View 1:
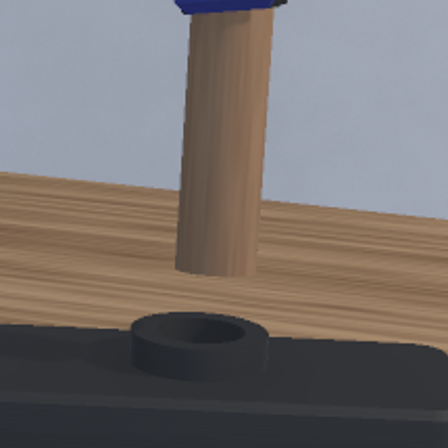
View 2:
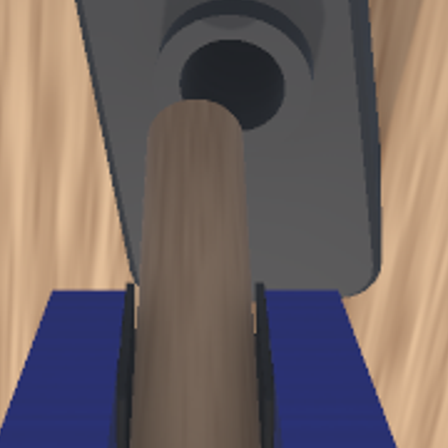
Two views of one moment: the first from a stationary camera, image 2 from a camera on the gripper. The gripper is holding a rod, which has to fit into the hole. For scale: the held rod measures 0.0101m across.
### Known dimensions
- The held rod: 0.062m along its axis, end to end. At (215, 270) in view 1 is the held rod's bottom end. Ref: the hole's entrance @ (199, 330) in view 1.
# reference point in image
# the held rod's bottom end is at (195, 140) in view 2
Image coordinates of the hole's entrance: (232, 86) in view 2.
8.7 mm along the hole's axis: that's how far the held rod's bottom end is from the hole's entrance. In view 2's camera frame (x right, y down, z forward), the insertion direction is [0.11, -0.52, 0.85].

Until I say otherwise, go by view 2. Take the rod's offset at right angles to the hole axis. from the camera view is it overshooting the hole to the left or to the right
to the left

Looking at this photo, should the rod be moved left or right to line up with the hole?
It should be moved right.

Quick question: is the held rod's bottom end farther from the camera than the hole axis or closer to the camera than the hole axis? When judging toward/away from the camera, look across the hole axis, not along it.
Farther

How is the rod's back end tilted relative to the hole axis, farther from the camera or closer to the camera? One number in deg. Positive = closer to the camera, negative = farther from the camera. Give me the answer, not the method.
+1

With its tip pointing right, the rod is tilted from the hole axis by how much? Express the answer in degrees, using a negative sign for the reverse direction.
-6

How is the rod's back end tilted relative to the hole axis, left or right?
Right
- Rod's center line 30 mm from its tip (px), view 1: (231, 26)
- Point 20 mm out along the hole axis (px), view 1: (208, 174)
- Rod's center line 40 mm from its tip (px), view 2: (195, 402)
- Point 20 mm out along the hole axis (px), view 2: (214, 187)
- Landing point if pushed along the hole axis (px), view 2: (203, 99)
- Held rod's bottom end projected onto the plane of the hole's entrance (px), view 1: (211, 338)

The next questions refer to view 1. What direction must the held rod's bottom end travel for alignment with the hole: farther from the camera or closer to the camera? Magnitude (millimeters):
Farther, 3.3 mm

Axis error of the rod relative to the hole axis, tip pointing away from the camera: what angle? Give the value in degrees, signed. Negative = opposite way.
-6
